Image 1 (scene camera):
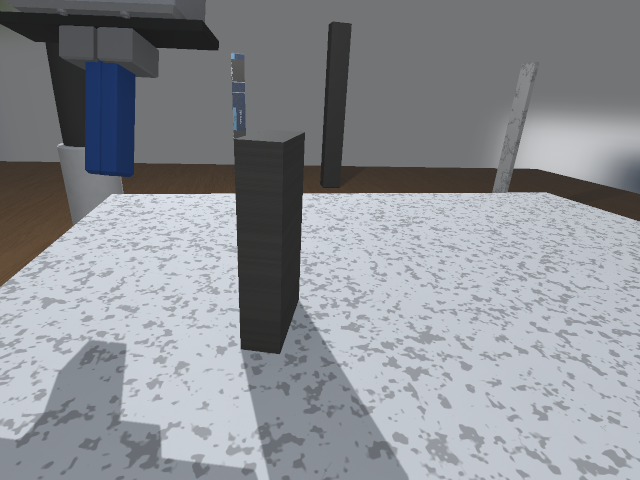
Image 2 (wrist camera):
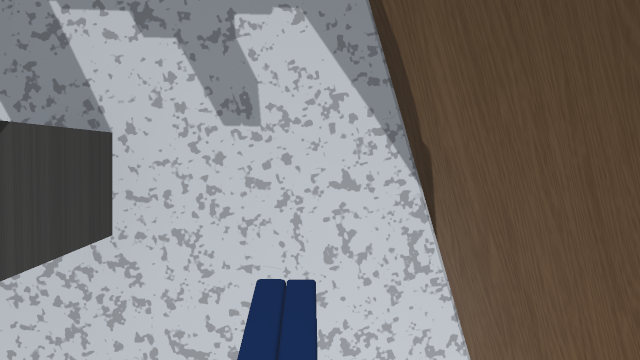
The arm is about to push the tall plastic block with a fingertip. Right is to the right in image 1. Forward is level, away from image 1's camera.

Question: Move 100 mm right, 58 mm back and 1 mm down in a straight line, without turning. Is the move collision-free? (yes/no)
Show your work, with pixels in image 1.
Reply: Path of the gripper's tip: (110, 175) to (268, 215)
Height above the table: 68 mm to 67 mm
After 93 mm, a finger hits the tall plastic block at (244, 203).
Answer: no
